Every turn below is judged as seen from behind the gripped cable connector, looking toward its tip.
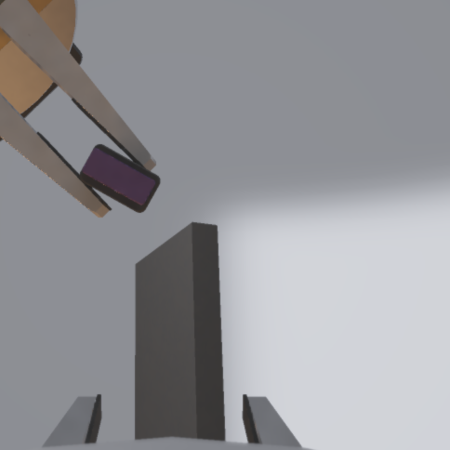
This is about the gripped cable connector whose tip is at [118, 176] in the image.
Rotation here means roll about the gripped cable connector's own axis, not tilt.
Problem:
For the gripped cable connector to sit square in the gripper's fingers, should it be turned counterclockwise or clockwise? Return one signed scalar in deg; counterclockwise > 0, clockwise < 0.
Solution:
17
